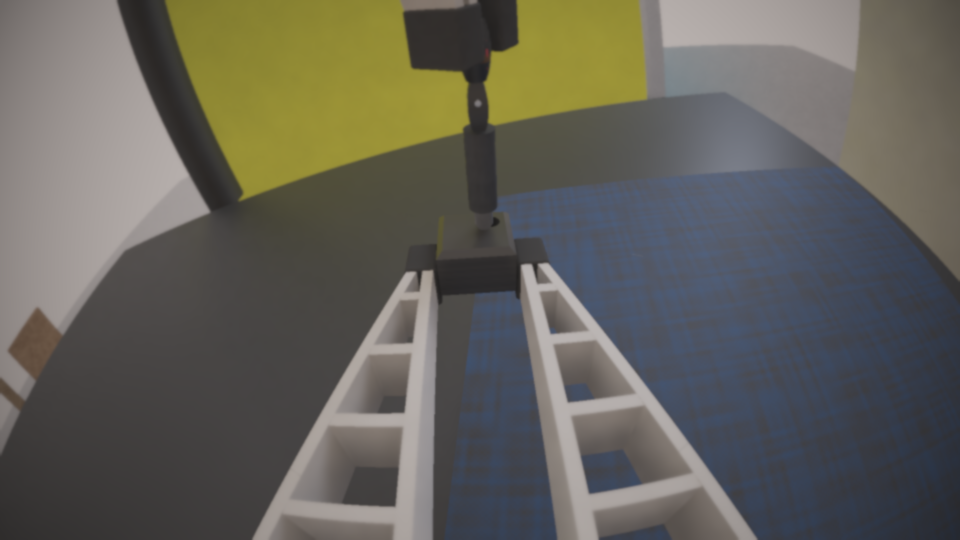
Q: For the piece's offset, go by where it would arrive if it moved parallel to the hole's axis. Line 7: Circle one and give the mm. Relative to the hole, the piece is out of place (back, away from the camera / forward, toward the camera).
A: Forward, toward the camera, 3.0 mm
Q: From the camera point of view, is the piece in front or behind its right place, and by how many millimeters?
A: In front, 3.0 mm
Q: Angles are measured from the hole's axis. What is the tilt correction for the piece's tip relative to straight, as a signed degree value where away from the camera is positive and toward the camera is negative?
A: -4°
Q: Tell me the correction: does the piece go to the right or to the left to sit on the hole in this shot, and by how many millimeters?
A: To the right, 1.8 millimeters
